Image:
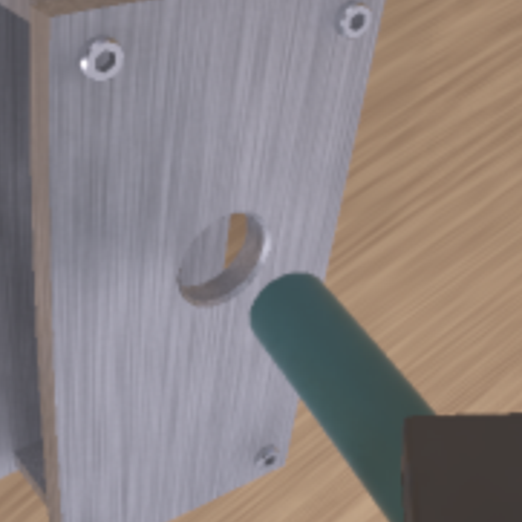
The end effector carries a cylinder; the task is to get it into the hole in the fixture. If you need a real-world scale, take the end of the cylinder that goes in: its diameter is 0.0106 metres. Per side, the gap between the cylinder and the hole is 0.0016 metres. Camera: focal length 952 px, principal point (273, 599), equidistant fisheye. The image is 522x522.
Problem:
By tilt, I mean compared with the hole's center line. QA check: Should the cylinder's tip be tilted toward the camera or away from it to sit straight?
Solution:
The tip should be tilted 14° toward the camera.
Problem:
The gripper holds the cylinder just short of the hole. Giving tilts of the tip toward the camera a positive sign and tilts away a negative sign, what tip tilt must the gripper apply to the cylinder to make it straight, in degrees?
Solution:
+14°
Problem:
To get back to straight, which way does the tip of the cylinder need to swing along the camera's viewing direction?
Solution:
Toward the camera
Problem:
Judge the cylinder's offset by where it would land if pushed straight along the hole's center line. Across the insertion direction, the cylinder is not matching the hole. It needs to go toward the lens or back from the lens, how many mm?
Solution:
Back from the lens, 2.6 mm.
